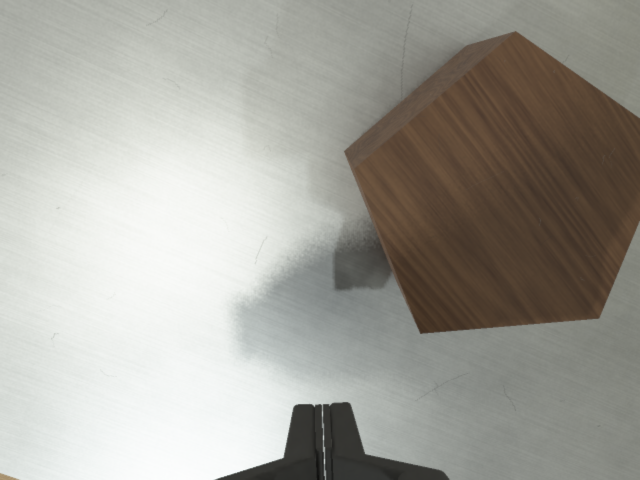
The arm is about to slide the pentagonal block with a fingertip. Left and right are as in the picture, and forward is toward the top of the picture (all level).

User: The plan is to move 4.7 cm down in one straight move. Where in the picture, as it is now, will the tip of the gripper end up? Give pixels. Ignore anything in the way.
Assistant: [319, 345]

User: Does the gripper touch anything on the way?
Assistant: Yes
